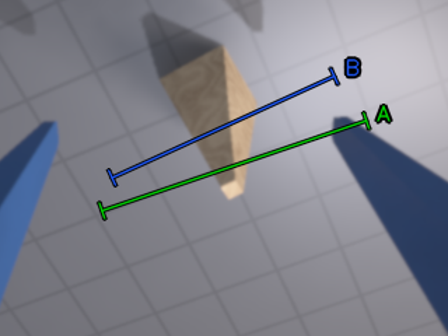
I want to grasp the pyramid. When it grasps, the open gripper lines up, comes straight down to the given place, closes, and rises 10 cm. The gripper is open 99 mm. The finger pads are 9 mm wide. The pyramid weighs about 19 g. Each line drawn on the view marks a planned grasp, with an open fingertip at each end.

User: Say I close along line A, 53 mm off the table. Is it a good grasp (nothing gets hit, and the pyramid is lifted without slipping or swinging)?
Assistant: Yes
